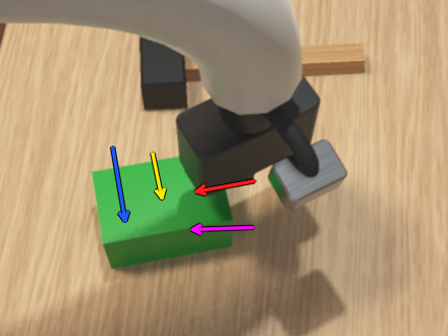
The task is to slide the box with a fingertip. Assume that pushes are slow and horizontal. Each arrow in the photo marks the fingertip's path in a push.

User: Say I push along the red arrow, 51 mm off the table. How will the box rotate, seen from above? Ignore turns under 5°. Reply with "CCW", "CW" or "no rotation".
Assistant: no rotation
